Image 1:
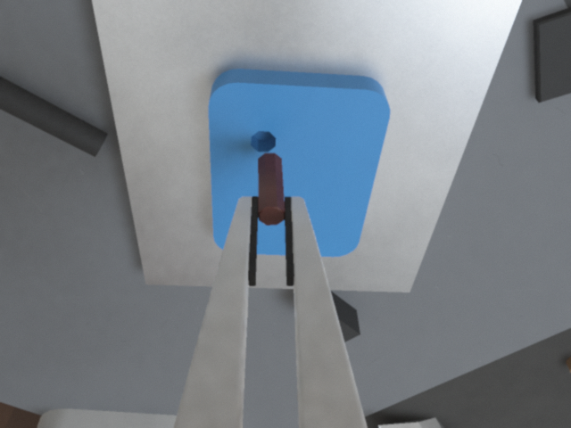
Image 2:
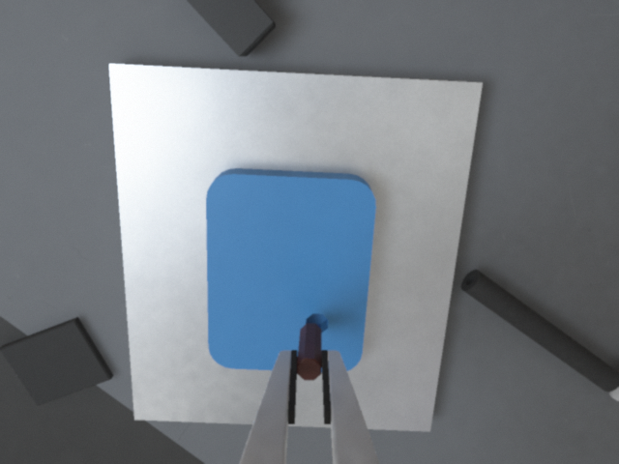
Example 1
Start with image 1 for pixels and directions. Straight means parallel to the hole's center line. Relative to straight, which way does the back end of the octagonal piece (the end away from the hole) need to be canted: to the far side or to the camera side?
Camera side
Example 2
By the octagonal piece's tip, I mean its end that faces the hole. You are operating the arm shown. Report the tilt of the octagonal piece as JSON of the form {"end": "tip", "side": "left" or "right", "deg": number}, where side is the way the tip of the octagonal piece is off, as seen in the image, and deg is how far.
{"end": "tip", "side": "left", "deg": 2}
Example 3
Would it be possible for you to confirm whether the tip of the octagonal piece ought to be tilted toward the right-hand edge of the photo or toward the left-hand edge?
It ought to be tilted toward the right-hand edge.
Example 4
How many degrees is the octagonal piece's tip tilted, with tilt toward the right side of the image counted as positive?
-2°
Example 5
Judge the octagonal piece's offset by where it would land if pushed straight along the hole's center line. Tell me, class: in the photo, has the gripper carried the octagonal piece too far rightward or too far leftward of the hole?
It has carried it too far rightward.
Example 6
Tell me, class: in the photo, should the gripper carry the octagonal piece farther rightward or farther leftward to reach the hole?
It should carry it farther leftward.
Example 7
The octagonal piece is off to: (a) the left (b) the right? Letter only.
b
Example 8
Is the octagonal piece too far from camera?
Yes
